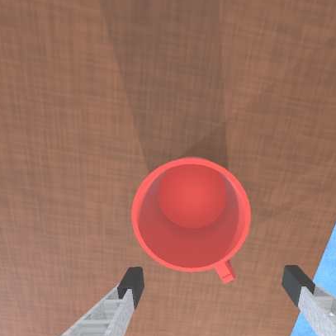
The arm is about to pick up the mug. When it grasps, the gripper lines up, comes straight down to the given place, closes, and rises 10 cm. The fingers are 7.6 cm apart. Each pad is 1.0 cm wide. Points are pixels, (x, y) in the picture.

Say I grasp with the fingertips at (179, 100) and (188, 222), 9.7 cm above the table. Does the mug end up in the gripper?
No
